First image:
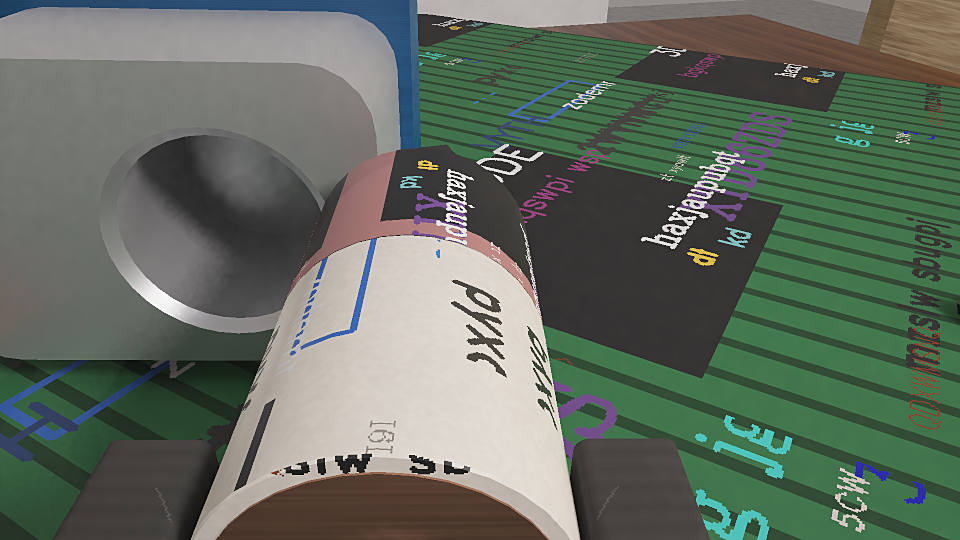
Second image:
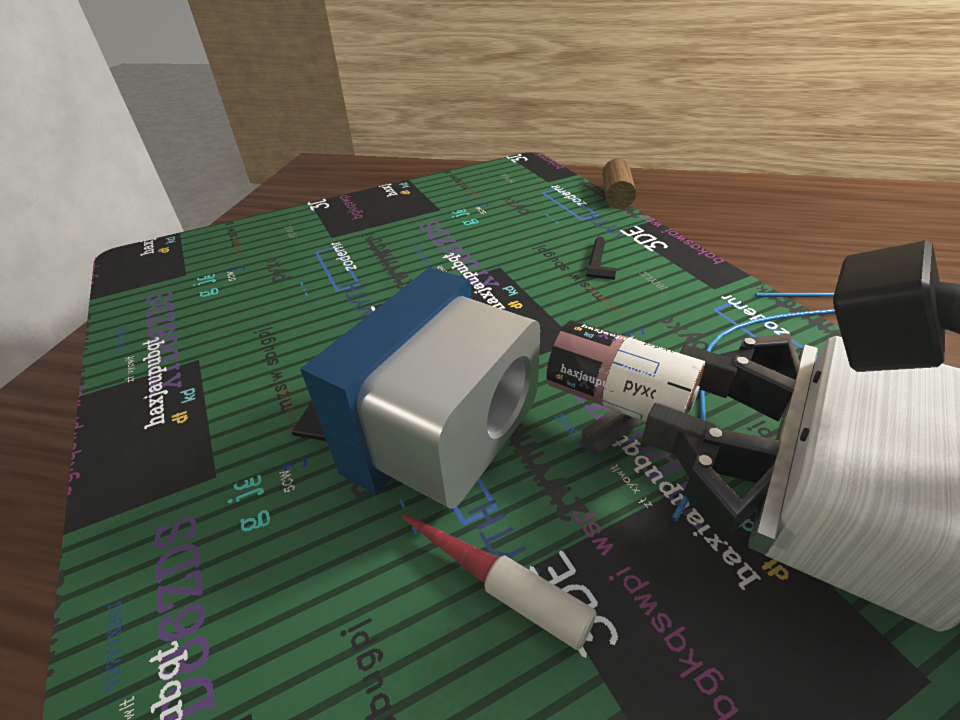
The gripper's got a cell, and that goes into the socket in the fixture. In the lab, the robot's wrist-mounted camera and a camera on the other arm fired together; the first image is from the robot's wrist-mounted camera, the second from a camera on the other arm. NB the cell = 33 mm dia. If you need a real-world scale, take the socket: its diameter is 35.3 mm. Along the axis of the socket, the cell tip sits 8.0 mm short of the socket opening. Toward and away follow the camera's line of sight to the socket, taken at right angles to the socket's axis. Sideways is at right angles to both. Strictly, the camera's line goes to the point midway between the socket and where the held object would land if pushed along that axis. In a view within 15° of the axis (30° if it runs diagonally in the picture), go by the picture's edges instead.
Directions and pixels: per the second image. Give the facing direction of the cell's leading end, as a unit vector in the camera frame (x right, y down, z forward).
[-0.85, -0.32, 0.42]
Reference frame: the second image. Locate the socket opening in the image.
(510, 397)
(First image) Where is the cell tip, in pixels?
(422, 246)
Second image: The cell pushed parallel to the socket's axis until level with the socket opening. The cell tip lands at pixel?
(546, 347)
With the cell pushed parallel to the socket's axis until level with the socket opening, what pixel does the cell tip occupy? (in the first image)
(425, 223)
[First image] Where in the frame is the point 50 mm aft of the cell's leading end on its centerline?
(397, 496)
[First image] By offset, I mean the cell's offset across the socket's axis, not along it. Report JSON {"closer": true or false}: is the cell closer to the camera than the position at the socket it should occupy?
{"closer": true}
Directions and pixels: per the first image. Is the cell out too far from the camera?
No
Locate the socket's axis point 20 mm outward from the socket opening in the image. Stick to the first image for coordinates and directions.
(178, 304)
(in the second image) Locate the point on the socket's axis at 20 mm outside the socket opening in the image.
(550, 414)
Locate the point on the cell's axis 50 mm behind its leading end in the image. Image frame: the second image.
(666, 389)
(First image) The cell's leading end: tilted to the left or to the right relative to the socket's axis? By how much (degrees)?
0 deg
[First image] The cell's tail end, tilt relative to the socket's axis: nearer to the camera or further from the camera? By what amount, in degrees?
0 deg
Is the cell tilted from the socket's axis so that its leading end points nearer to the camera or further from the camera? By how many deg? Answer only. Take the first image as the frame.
0 deg
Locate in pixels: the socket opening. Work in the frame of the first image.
(220, 239)
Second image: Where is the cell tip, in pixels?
(561, 353)
